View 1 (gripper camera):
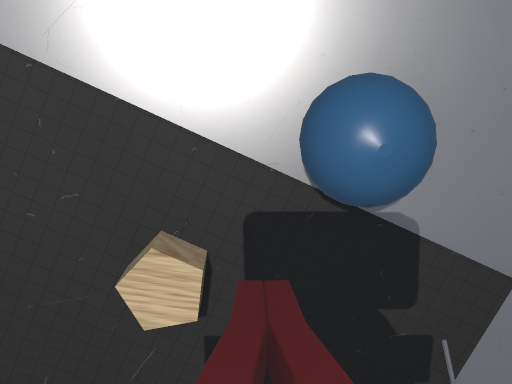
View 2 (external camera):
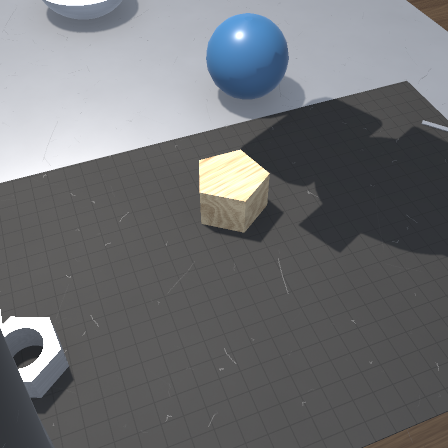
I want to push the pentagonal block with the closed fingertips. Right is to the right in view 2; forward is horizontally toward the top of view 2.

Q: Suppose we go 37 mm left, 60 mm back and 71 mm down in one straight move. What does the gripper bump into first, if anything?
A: Nothing
